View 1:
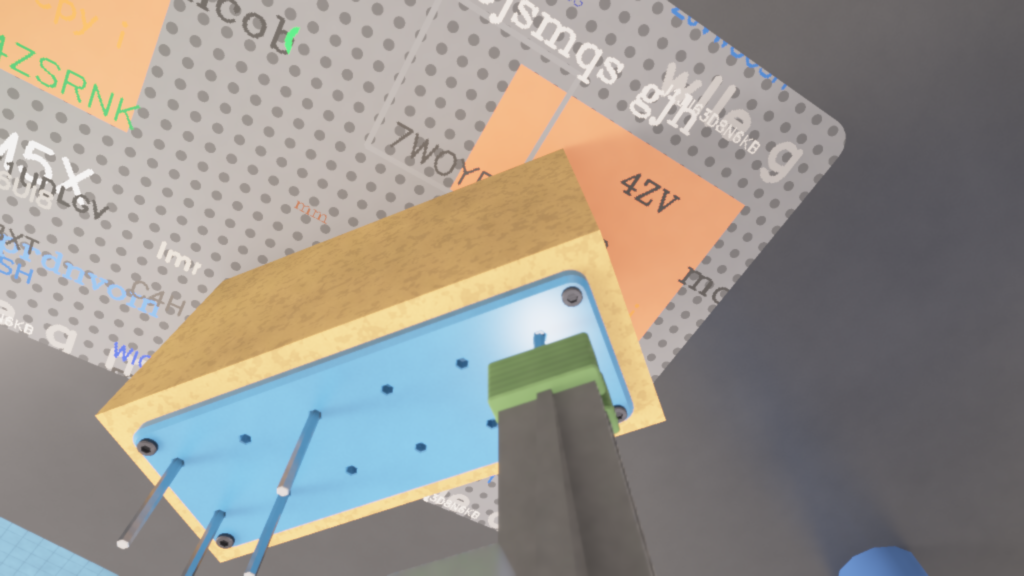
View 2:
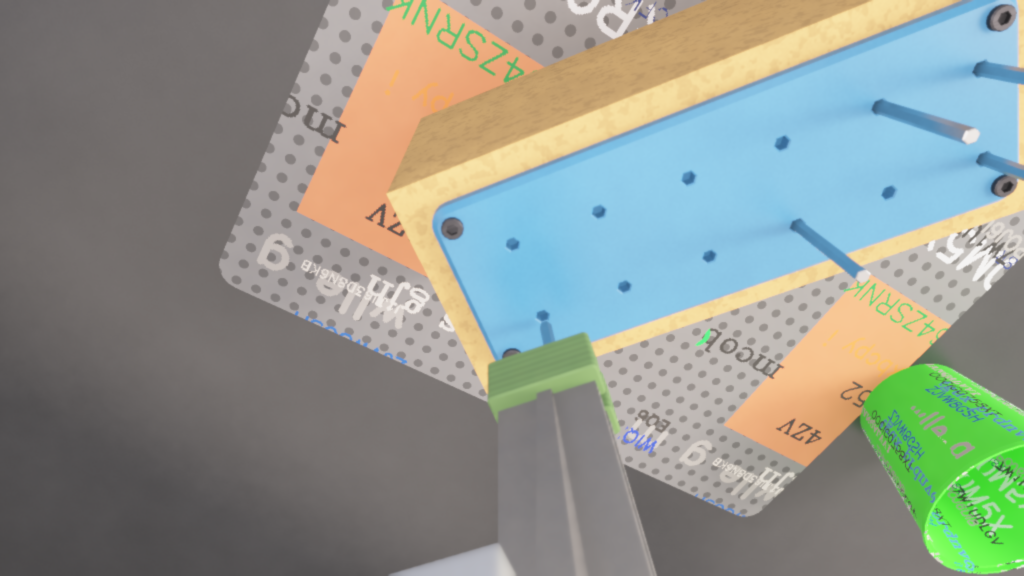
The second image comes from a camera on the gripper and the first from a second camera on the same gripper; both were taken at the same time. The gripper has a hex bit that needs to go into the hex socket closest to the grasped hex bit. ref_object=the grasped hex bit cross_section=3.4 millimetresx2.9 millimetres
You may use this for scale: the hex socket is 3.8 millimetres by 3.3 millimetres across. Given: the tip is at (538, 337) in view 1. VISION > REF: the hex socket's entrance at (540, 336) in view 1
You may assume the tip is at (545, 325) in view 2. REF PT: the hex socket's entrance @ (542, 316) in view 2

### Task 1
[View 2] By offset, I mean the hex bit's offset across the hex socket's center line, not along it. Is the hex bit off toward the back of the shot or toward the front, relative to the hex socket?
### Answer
Toward the back
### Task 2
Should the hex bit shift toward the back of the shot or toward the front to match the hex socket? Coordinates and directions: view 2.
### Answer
Toward the front
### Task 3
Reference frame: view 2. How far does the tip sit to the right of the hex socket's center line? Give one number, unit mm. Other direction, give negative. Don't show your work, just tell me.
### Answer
0.4
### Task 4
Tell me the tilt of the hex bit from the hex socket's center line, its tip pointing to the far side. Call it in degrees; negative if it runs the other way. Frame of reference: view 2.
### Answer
-2
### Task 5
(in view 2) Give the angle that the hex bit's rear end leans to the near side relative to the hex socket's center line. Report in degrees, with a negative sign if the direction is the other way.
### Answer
-2
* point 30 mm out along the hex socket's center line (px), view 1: (548, 399)
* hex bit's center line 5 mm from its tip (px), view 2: (547, 335)
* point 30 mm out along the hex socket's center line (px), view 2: (553, 378)
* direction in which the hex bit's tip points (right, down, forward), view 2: [-0.07, -0.48, 0.88]
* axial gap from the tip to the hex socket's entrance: 2.8 mm
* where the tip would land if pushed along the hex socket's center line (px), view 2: (544, 320)
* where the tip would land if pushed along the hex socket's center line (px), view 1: (538, 332)
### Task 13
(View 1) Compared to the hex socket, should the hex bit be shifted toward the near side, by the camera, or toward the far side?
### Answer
Toward the far side, 1.4 mm.
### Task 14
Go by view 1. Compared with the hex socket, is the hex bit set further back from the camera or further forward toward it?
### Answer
Further forward
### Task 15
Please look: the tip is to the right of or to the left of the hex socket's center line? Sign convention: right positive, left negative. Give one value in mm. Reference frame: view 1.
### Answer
-0.4
